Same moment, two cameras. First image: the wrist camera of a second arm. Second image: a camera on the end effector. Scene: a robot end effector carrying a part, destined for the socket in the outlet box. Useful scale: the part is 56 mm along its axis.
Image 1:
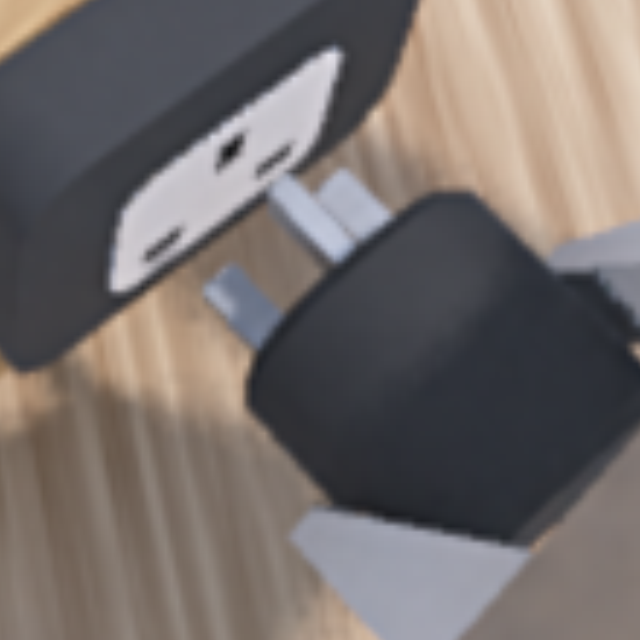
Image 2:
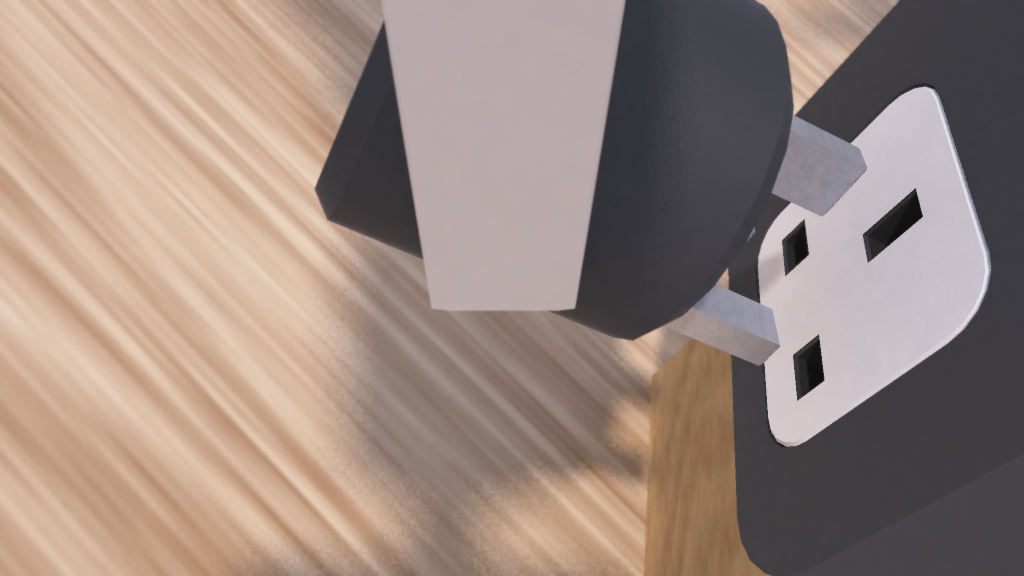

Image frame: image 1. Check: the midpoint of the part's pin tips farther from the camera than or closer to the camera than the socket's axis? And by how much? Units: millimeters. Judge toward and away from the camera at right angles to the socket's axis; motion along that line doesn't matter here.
1.8 mm closer
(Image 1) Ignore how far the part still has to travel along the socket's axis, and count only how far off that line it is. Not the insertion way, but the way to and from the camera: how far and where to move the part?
1.8 mm farther from the camera
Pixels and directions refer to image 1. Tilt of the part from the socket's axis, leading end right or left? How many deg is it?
1° left
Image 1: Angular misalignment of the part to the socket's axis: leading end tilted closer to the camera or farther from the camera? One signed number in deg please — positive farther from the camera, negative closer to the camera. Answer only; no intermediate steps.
0
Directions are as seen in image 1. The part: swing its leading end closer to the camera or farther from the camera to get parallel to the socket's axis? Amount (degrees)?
0°
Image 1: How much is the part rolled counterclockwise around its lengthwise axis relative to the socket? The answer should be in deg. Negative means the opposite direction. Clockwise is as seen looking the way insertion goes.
7
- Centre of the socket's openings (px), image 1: [225, 174]
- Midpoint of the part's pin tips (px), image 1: [274, 208]
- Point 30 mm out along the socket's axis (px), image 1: [365, 328]
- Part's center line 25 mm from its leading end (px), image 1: [395, 337]
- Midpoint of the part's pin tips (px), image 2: [803, 228]
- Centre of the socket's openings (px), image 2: [849, 262]
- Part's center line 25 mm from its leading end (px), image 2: [628, 146]
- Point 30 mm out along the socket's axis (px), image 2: [648, 166]
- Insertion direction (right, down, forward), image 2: [0.90, 0.38, 0.22]
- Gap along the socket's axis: 9.1 mm
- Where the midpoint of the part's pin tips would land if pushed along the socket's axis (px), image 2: [863, 257]
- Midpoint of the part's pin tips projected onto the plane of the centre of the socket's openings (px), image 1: [232, 163]
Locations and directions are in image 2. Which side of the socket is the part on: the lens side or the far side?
the lens side
